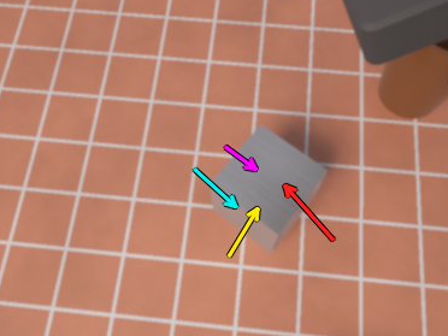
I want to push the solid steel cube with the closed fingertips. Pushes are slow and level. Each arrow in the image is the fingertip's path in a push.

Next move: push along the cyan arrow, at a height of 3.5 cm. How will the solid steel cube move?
It slides, and turns counterclockwise by about 35° (seen from above).
